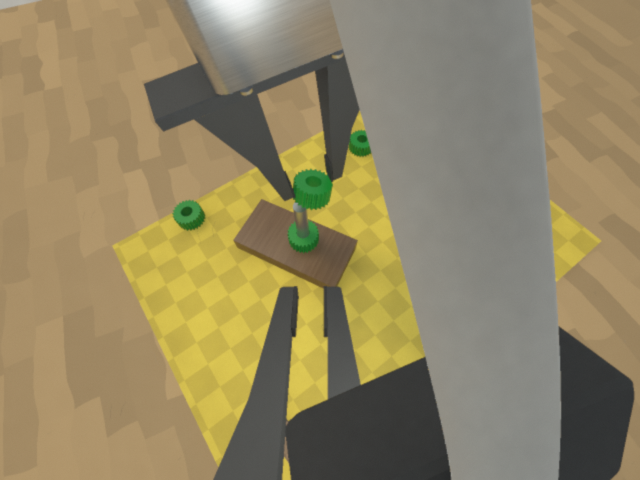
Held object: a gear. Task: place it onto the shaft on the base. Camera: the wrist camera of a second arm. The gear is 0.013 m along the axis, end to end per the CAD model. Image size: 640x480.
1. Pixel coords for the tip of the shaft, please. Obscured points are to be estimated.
(300, 206)
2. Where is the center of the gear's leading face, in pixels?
(311, 196)
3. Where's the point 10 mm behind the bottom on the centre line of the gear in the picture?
(312, 185)
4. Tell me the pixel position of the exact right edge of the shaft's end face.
(307, 205)
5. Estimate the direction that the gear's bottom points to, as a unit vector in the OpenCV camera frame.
[-0.13, 0.63, 0.77]
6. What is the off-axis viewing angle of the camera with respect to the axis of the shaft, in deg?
32.6
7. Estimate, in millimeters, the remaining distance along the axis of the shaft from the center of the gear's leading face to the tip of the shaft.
11 mm
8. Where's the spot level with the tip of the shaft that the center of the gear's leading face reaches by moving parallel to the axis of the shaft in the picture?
(311, 205)
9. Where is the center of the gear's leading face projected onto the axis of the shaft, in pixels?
(299, 197)
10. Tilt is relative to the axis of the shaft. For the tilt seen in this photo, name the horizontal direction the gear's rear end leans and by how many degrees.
Right, 8.7°
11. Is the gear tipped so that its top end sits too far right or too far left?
right
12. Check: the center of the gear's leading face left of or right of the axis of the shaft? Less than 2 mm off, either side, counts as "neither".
right
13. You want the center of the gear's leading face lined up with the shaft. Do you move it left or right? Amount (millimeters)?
8 mm left
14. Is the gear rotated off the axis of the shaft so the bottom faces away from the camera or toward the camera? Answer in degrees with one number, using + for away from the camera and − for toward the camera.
-12.0
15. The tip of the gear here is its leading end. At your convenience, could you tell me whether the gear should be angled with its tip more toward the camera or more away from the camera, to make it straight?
Away
